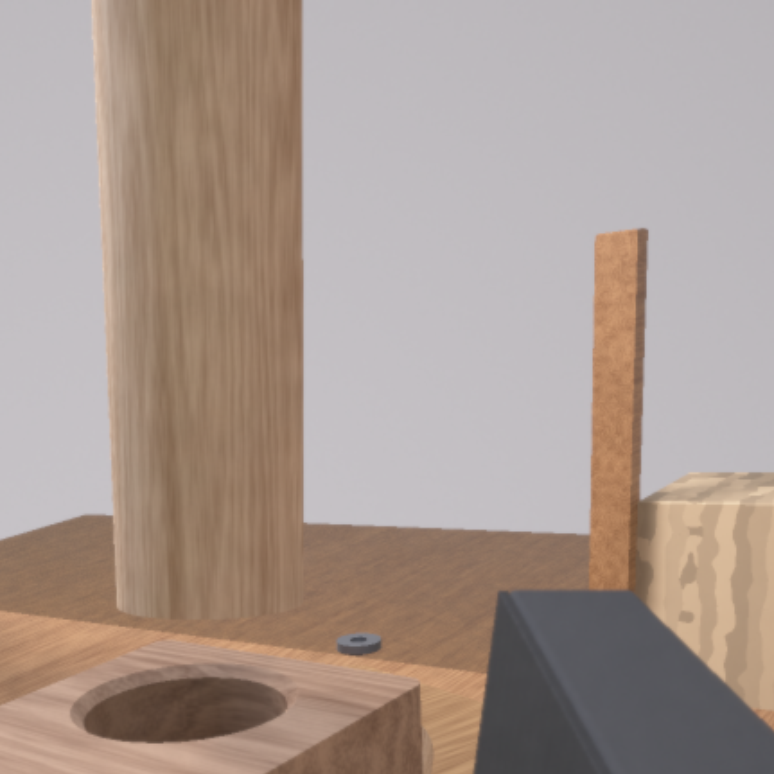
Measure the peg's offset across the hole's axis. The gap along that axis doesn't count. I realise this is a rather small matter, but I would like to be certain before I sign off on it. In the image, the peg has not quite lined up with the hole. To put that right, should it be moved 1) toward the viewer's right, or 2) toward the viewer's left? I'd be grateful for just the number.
2
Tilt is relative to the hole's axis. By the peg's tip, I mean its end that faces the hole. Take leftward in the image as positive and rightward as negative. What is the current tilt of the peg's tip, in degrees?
4°
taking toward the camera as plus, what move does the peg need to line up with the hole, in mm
-2.8 mm
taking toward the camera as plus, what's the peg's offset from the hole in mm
+2.8 mm
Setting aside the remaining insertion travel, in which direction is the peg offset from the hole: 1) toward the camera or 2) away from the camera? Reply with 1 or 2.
1
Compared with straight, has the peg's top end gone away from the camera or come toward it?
Away
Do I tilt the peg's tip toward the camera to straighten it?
No.
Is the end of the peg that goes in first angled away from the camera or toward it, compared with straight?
toward
